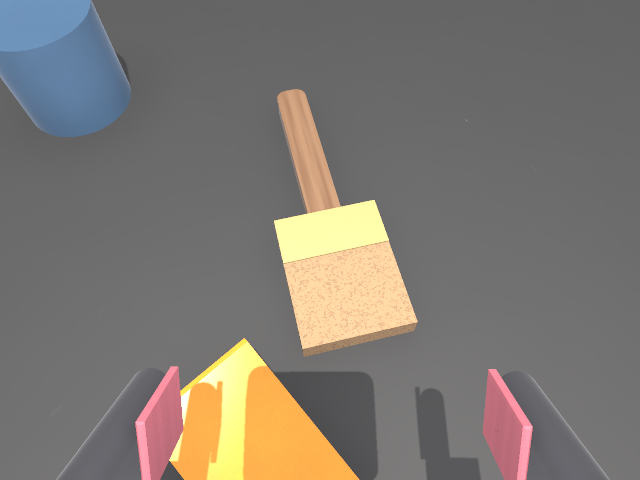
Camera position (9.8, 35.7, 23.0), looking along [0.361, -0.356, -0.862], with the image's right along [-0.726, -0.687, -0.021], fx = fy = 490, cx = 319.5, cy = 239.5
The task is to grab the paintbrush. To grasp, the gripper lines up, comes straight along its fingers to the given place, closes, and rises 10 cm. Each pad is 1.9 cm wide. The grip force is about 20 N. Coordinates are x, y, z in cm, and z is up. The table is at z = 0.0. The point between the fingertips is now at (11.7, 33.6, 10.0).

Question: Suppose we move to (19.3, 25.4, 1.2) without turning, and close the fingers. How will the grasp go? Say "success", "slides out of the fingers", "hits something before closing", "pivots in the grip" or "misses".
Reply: success

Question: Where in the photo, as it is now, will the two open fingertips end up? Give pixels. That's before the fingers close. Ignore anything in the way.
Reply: (257, 219) and (405, 219)

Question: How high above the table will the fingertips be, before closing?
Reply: 1.2 cm

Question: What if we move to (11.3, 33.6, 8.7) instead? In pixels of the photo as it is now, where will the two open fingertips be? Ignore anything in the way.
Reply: (204, 418) and (486, 421)

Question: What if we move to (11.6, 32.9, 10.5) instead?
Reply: (202, 377) and (511, 380)
